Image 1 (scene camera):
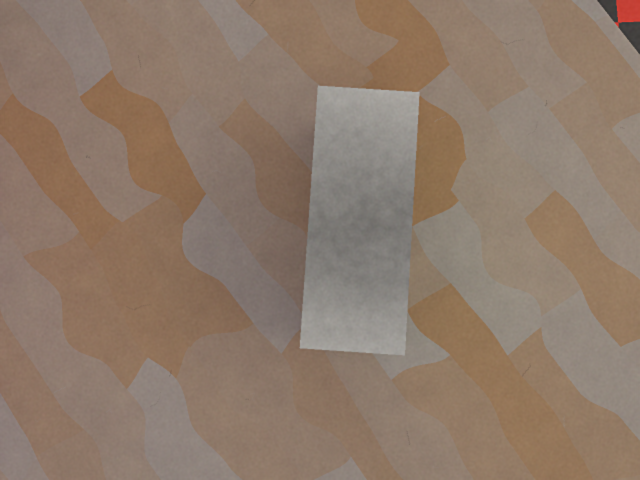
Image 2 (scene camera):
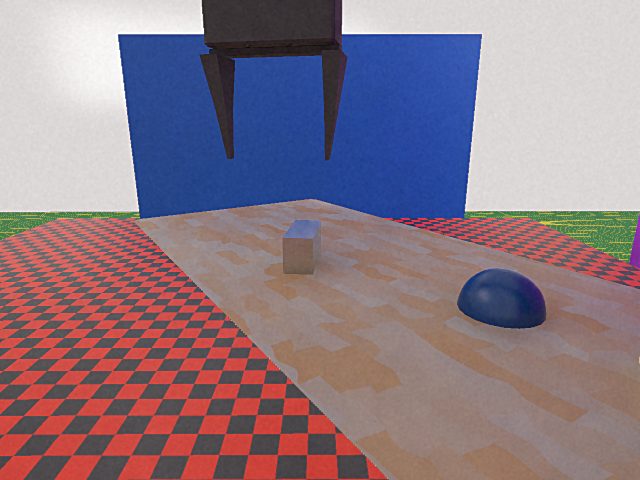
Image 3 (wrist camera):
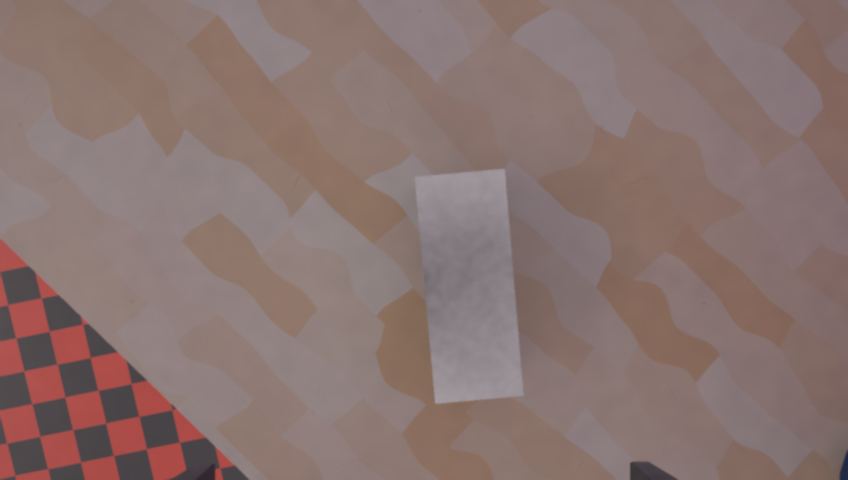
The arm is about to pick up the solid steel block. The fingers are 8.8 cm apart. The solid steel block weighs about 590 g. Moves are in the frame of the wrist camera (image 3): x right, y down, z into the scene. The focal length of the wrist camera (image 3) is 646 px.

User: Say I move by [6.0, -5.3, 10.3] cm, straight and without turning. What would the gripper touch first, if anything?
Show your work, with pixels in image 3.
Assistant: Path of the gripper's tip: [422, 478] to [584, 234]
Height above the table: 10.8 cm to 0.2 cm
After 9.6 cm, a finger hits the solid steel block at [422, 264].
Answer: The solid steel block

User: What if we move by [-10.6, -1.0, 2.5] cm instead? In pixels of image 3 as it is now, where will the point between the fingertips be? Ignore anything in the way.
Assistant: [3, 402]

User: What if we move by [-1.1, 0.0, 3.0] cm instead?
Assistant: [381, 436]

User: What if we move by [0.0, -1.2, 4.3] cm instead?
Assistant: [423, 378]

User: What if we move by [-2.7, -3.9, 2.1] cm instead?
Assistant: [310, 286]
